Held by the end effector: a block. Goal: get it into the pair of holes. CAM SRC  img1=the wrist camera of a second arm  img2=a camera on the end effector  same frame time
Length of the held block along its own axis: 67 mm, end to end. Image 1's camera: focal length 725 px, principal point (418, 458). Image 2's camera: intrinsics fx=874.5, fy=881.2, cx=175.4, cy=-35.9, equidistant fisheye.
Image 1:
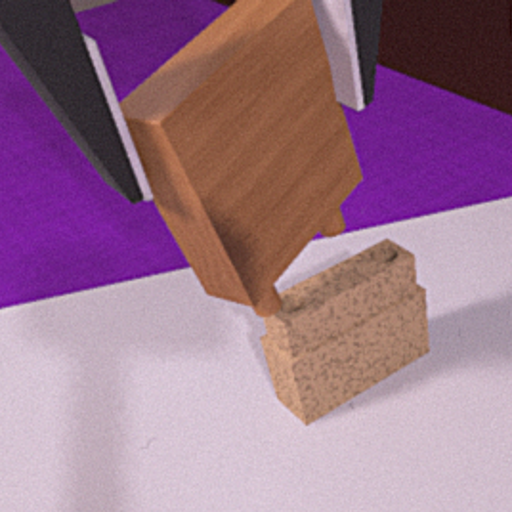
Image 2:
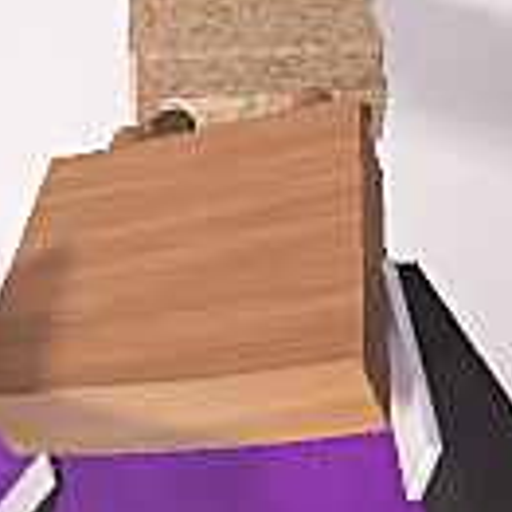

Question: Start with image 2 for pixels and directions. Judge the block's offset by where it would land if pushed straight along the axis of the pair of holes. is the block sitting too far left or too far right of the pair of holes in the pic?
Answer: too far left

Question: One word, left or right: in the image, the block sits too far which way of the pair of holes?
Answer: left

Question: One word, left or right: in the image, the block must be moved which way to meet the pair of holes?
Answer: right

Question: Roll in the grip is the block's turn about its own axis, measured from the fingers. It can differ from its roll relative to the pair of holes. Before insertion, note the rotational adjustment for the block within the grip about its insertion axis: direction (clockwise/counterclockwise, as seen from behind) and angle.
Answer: Clockwise, 20°

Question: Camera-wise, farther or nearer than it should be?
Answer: Nearer

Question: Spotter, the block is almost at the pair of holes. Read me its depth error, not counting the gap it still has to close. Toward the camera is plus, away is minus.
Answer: +6.6 mm

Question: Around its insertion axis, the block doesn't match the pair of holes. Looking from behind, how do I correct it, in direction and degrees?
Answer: Clockwise by 20°

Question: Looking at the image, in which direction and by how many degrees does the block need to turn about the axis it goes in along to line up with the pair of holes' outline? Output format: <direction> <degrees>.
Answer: clockwise 20

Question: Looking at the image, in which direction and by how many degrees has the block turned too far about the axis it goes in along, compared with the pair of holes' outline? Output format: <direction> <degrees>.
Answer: counterclockwise 20

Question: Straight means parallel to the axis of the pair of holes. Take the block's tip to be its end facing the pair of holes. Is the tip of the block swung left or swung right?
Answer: It's swung right.

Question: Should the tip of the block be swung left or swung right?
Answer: It should be swung left.
